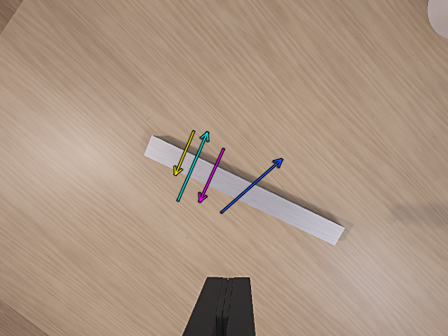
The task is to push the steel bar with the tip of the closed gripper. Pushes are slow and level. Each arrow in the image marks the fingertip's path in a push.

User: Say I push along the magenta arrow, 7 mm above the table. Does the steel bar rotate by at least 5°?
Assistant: Yes

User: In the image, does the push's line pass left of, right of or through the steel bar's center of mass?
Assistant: Left of it

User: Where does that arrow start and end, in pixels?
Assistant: From [223, 149] to [199, 201]
